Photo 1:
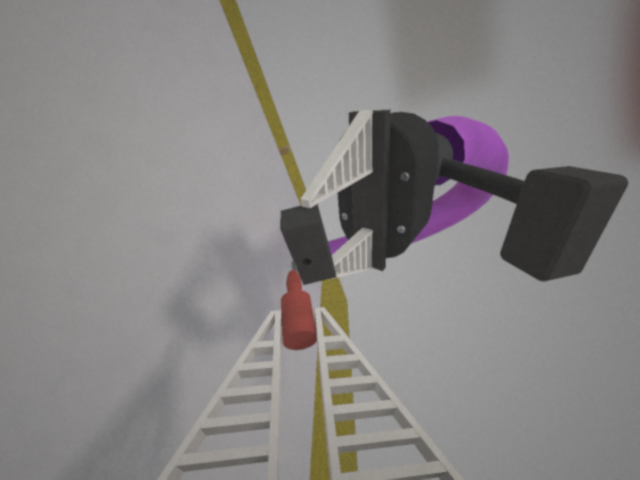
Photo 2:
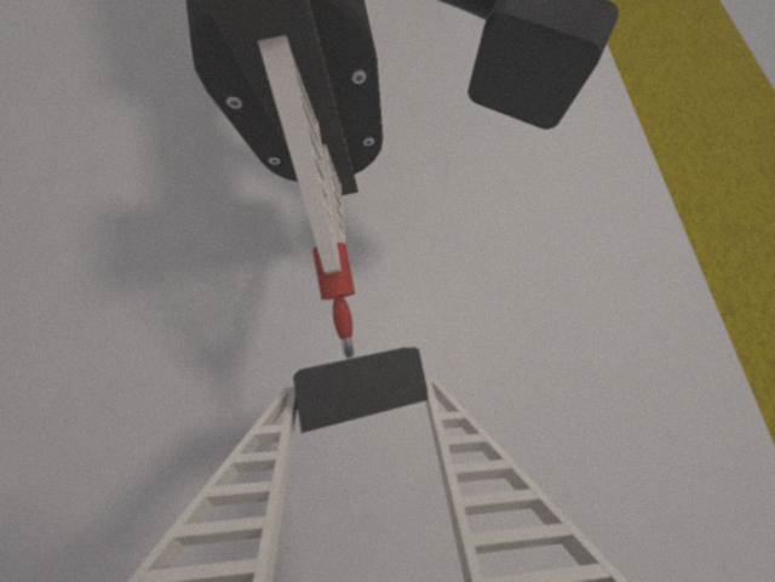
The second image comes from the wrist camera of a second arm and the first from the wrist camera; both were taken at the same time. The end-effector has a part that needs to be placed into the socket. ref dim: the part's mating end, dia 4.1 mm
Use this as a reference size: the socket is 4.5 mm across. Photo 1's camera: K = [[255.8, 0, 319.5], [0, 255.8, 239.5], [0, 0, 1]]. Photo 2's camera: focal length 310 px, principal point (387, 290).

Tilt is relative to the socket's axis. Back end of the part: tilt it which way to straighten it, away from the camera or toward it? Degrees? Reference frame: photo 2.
Away from the camera, 3°

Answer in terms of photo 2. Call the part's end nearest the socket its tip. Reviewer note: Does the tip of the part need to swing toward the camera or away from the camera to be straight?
The tip needs to swing 3° toward the camera.

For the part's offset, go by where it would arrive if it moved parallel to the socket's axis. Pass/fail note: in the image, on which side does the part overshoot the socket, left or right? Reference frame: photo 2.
Right

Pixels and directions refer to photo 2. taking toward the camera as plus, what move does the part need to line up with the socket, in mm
+7.0 mm

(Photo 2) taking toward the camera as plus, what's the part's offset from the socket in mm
-7.0 mm
